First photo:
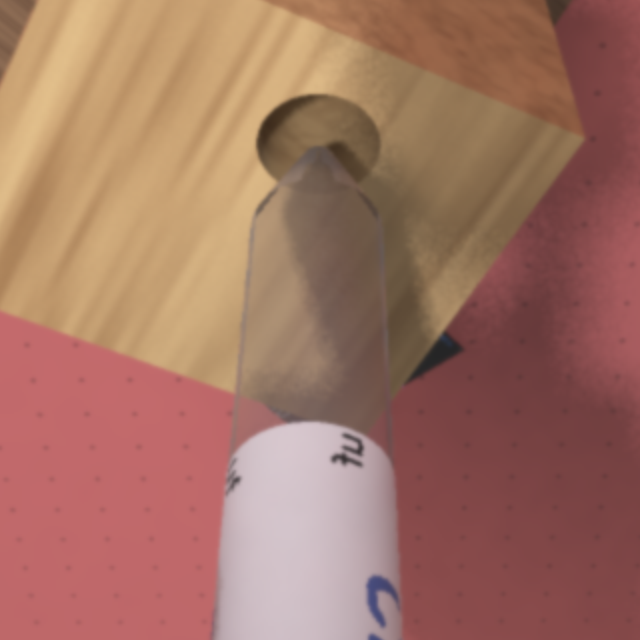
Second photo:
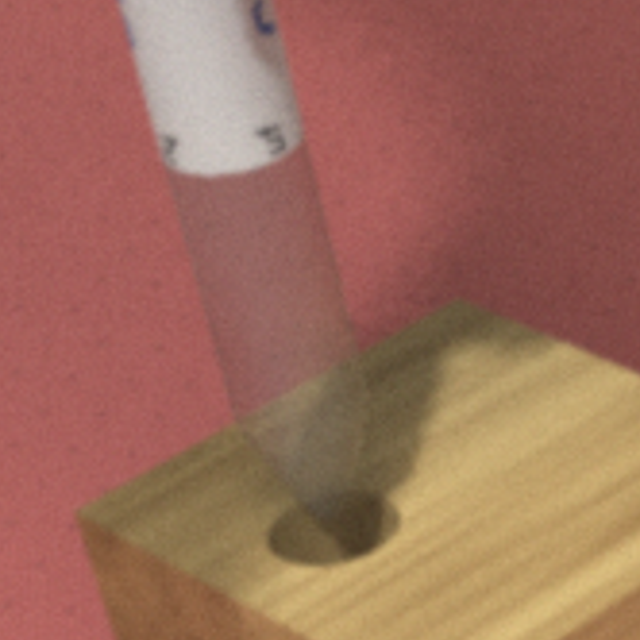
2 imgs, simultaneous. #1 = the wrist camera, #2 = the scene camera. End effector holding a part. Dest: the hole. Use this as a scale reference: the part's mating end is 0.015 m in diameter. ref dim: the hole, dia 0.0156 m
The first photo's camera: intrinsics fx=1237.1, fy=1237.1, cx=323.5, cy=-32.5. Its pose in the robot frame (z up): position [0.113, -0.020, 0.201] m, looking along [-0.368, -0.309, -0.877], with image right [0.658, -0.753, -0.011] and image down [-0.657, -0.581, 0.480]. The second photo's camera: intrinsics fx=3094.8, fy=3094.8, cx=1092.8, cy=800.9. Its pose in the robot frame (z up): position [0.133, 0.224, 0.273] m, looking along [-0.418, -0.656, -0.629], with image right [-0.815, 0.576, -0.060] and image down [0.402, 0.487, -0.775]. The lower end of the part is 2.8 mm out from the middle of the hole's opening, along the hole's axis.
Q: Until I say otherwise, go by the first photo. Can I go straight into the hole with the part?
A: Yes. It's lined up and straight, so slide it straight in.
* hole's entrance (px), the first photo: (318, 145)
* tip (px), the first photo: (318, 158)
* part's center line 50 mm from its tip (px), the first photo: (309, 508)
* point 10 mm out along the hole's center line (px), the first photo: (317, 196)
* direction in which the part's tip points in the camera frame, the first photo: [0.01, -0.48, 0.88]
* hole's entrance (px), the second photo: (334, 528)
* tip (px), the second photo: (328, 509)
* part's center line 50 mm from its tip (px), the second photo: (226, 116)
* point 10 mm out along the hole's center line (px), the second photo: (315, 456)
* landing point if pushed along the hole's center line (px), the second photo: (333, 529)
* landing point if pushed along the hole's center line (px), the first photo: (318, 144)

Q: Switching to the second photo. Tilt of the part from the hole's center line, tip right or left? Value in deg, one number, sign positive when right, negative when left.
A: 0
